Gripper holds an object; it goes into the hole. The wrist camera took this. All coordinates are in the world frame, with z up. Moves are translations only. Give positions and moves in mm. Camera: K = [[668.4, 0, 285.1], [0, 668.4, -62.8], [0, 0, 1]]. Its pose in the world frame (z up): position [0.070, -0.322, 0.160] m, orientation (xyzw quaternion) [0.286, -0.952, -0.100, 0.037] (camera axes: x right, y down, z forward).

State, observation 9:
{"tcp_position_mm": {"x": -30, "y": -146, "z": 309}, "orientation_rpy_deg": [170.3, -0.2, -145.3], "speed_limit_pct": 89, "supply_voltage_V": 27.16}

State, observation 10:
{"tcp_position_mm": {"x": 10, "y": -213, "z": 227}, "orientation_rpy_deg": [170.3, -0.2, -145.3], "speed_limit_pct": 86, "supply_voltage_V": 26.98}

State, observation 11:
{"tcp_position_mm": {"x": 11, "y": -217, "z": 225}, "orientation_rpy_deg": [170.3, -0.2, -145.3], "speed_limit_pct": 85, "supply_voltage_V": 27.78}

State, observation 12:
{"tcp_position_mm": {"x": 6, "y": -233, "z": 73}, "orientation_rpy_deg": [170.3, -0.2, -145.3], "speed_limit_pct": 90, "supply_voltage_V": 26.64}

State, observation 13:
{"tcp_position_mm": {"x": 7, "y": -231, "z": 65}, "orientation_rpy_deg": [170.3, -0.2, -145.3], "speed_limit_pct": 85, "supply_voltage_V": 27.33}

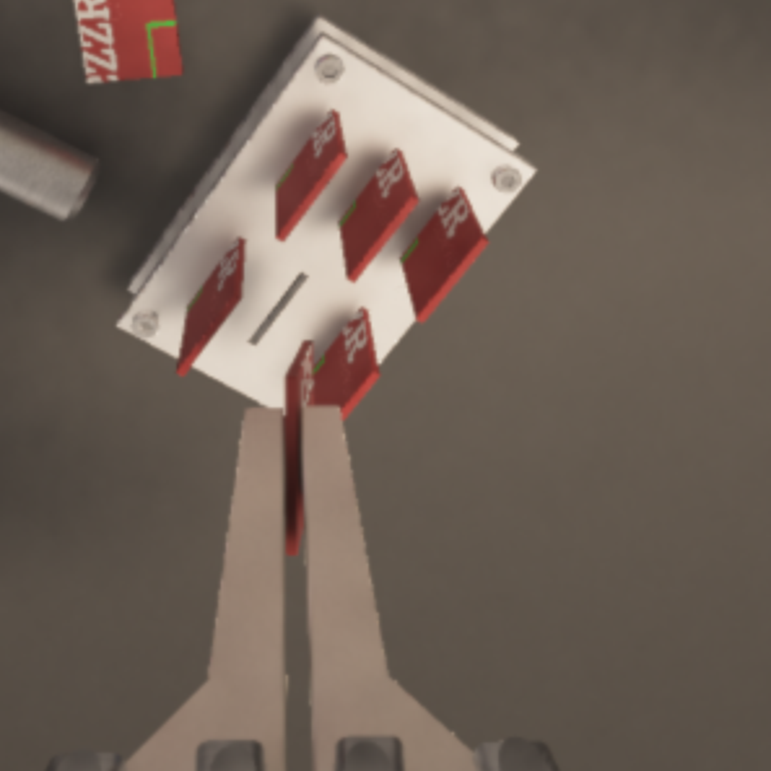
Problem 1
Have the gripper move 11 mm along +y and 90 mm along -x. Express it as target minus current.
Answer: {"x": -90, "y": 11, "z": 0}
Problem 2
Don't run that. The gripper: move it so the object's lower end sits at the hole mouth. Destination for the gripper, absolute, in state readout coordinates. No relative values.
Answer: {"x": 11, "y": -226, "z": 36}
